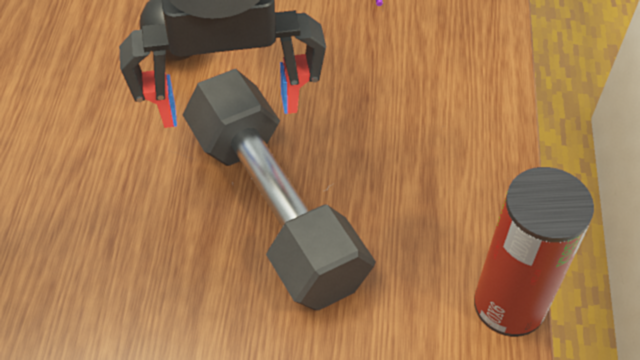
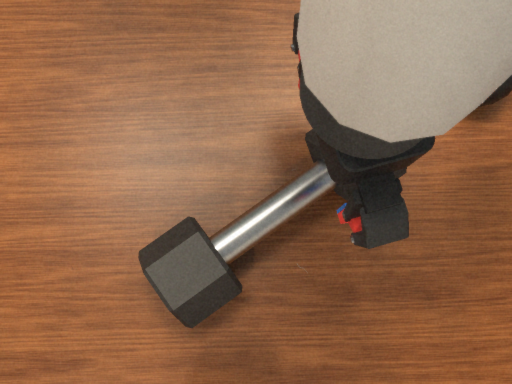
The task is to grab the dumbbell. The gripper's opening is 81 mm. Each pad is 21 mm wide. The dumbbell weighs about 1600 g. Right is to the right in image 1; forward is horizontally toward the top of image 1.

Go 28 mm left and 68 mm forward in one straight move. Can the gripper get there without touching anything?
Yes
